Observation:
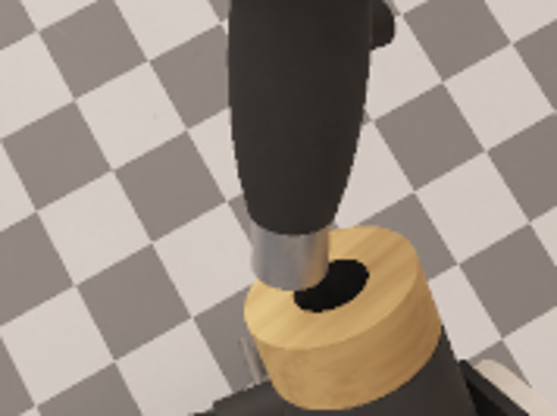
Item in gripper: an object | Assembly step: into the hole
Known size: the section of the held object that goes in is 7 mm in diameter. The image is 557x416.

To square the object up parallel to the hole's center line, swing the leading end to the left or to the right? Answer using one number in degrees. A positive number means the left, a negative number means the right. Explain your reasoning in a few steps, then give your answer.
Leading end at (289, 267)
20 mm back along its center line: (298, 76)
If it were straight, that would be at (214, 86)
The difference has a component of 81.1 px to the right
At about 11.76 px/mm, that's 81.1 / 11.76 = 6.9 mm
Its back end leans asin(6.9 / 20) = 20° that way, so its leading end points to the left
=> -20
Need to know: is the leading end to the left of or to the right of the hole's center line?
left
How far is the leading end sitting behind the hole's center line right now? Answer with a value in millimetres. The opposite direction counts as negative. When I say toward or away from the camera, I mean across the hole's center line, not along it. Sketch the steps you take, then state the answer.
Leading end at (289, 267), hole at (330, 285)
Gap along the axis ≈ 5.4 mm
Pushed straight in, it lands at (308, 314)
Its miss has a component of 17.9 px toward the viewer
Scale that way ≈ 6.39 px/mm
Offset = 17.9 / 6.39 = 2.8 mm
=> -2.8
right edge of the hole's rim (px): (367, 269)
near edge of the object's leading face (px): (297, 291)
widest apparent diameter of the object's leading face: 77 px
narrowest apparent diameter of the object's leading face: 47 px
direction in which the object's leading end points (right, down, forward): [-0.06, 0.90, 0.42]
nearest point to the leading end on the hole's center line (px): (312, 239)
